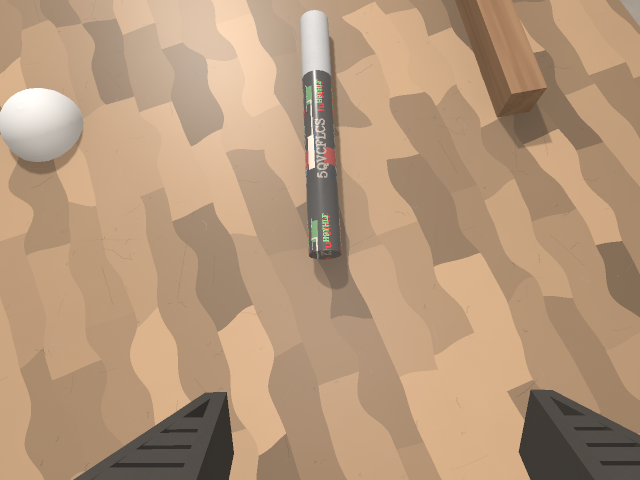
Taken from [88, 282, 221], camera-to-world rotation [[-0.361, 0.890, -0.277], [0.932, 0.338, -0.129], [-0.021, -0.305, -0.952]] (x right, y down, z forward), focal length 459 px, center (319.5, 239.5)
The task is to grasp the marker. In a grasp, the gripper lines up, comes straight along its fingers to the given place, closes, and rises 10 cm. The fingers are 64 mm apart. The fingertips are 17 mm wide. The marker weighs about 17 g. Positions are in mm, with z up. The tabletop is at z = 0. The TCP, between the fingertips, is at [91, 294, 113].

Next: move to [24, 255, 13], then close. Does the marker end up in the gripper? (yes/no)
yes
